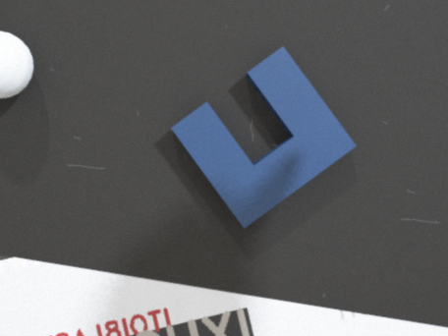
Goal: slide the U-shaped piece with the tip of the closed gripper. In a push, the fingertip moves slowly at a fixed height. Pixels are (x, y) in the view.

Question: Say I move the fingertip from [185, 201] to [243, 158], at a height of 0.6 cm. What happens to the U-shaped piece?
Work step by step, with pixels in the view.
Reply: In the view, it goes mostly right.
The center of mass is at [266, 142].
The push's line passes through the center of mass.
Pushing right, through the center of mass, slides it with almost no turn.
Answer: It slides along with almost no turn.
